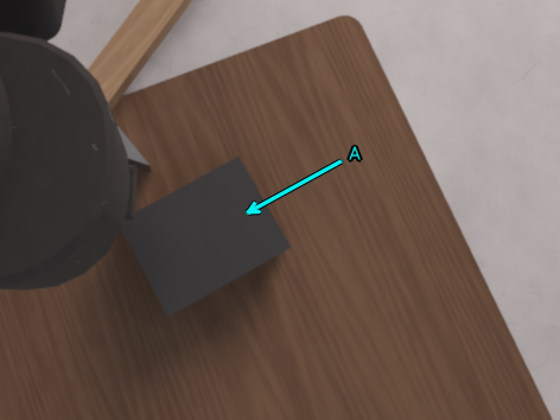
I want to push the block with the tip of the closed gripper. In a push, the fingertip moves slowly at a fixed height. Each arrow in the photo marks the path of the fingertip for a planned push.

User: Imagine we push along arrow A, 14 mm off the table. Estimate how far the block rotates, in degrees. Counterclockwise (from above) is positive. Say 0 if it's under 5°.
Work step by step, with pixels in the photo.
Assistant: The push goes from (340, 161) to (248, 212).
In the photo, it goes mostly left.
The center of mass is at (203, 237).
The push's line passes through the center of mass.
Pushing left, through the center of mass, slides it with almost no turn.
Answer: 0
